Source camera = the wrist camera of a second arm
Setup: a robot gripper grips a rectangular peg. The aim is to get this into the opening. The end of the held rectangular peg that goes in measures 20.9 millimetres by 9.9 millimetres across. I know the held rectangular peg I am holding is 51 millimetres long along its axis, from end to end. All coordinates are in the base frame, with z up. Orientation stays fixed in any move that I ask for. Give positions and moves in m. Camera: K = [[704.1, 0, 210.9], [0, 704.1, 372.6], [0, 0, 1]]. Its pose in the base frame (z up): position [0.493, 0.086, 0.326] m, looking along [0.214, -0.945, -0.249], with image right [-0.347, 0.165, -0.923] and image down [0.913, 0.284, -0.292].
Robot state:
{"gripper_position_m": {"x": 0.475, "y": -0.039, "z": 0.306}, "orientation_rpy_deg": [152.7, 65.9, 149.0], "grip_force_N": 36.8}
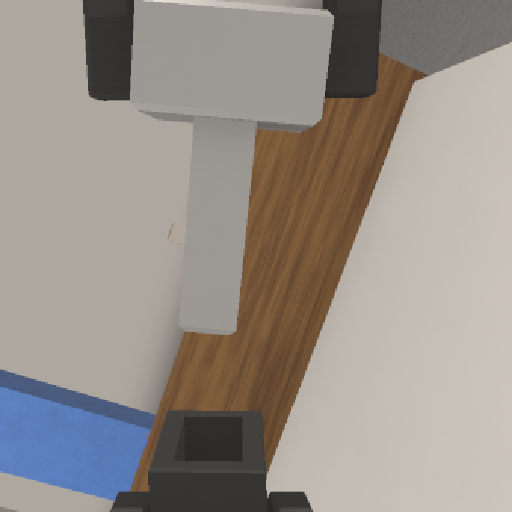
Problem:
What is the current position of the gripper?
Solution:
{"x": 0.475, "y": -0.039, "z": 0.306}
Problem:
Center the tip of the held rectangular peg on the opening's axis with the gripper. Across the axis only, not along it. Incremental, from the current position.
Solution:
{"x": 0.000, "y": -0.006, "z": -0.001}
